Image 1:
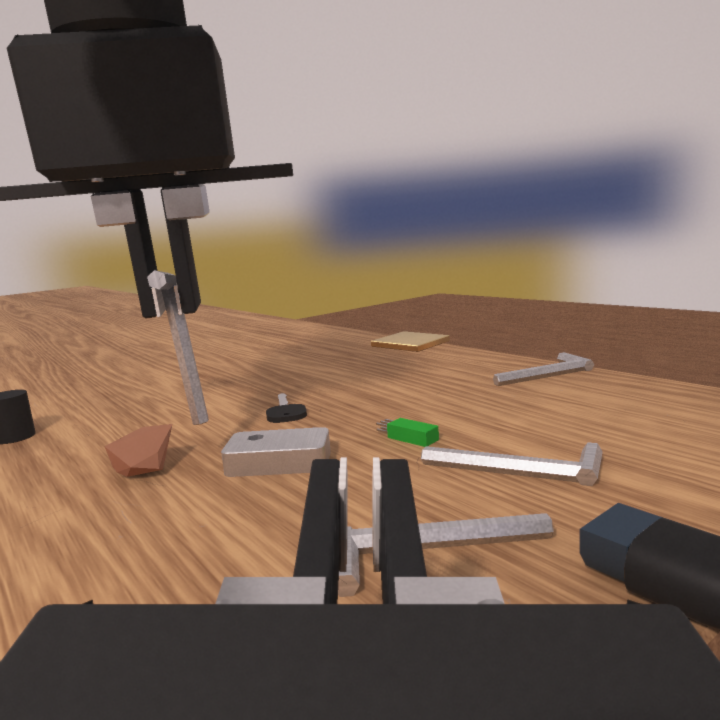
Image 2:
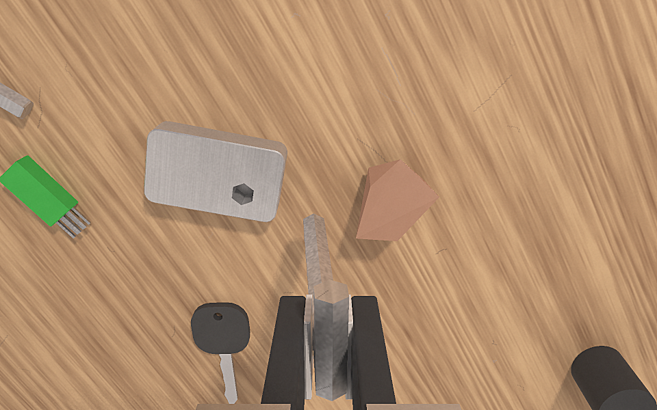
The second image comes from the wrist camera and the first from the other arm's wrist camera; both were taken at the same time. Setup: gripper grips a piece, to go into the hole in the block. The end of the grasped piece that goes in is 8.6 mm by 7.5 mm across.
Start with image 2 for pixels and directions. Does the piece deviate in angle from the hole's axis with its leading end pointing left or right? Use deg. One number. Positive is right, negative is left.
-7

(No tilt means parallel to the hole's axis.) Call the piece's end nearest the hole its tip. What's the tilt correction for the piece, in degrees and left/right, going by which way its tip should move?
7° right

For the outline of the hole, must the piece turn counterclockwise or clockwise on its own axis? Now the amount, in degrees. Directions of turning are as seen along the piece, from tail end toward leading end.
Clockwise, 11°

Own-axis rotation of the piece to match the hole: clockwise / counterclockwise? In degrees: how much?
Clockwise, 11°

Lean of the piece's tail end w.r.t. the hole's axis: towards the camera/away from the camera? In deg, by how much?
Away, 4°

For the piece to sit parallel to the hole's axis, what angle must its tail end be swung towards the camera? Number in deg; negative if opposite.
4

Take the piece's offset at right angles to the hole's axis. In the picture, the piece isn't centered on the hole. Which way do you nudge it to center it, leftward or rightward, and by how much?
Leftward, 27.7 mm

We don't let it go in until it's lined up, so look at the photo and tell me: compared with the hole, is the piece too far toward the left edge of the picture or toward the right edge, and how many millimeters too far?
Toward the right edge, 27.7 mm

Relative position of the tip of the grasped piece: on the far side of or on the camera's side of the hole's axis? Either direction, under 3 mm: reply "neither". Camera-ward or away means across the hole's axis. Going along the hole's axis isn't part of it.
neither

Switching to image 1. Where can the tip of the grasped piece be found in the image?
[201, 423]

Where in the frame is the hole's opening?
[255, 437]

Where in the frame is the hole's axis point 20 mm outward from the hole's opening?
[250, 399]

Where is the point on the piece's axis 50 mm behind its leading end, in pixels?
[178, 326]

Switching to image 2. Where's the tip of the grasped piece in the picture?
[313, 223]

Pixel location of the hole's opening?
[242, 194]

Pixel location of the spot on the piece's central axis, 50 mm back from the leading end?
[323, 314]

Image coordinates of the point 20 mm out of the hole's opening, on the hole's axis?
[232, 216]

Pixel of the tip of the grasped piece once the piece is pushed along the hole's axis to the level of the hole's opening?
[314, 213]

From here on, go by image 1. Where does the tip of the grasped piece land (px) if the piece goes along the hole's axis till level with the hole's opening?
[203, 438]

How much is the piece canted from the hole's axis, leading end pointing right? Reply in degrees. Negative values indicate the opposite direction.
5
